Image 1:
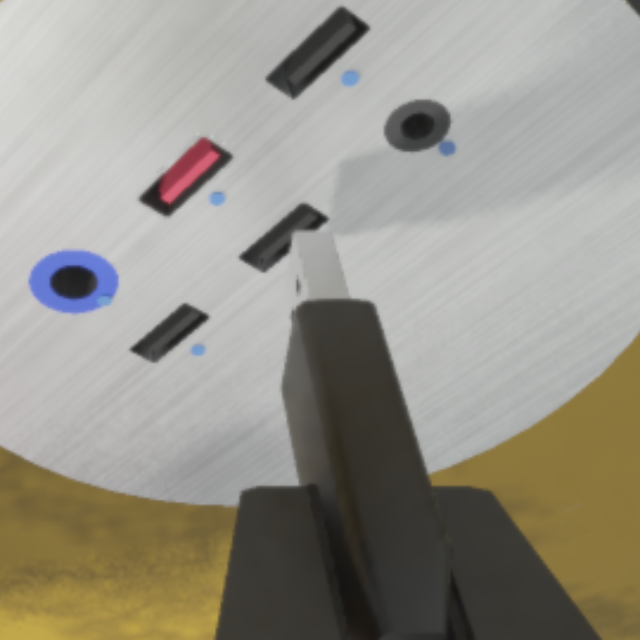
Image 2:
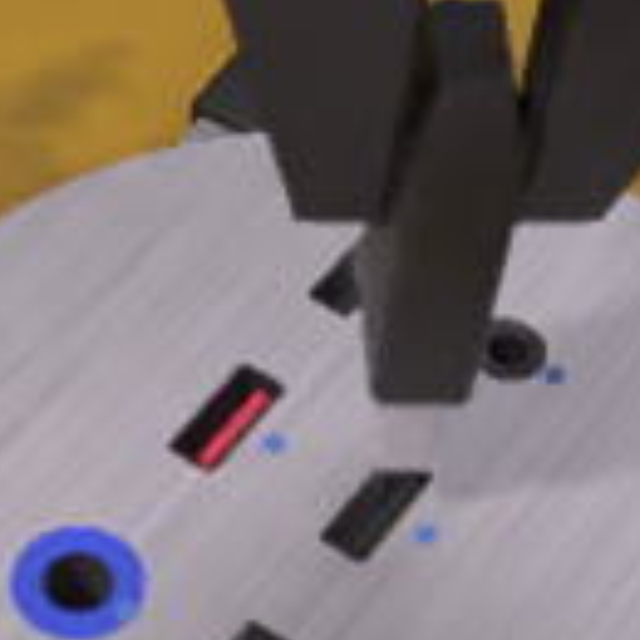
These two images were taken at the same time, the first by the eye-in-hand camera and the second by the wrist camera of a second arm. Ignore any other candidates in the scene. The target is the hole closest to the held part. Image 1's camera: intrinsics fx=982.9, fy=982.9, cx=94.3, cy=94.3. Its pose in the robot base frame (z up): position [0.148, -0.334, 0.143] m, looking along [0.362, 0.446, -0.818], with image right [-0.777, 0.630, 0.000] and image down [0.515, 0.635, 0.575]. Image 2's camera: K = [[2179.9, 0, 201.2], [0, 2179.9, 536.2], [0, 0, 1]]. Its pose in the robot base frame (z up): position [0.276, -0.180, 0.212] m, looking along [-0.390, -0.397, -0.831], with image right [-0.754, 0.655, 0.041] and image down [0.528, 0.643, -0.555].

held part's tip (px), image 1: (306, 266)
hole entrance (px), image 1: (283, 238)
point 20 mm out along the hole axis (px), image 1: (310, 361)
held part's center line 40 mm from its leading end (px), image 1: (389, 601)
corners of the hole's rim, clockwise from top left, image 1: (236, 257), (303, 200), (331, 218), (264, 273)
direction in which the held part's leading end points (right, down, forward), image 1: [-0.01, -0.59, 0.81]
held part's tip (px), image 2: (395, 416)
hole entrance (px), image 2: (376, 506)
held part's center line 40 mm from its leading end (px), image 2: (462, 95)
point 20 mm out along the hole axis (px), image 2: (402, 370)
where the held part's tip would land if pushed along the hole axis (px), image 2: (384, 473)
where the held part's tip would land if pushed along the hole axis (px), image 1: (294, 217)
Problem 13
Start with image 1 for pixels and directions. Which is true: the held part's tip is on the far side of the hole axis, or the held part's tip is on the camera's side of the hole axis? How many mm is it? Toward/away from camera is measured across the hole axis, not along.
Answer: camera's side, 3 mm
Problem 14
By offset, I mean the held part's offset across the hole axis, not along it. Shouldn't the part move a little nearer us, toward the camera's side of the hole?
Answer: No
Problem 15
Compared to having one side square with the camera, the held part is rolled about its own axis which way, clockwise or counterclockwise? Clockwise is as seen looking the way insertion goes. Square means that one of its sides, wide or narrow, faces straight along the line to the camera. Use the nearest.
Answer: clockwise
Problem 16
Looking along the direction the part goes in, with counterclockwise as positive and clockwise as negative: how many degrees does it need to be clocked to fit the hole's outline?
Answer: -37°
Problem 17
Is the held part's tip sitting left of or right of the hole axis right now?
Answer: right
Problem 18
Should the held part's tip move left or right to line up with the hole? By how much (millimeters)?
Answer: left, 2 mm
